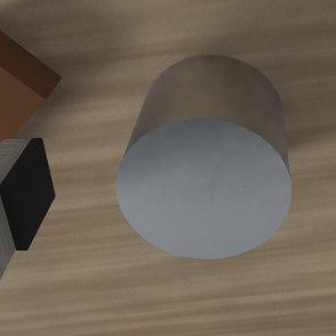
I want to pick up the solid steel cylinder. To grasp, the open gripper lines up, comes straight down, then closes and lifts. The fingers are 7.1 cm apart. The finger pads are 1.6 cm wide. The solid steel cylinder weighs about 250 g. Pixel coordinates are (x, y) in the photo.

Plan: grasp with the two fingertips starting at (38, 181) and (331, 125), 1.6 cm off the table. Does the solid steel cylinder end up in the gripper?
Yes.
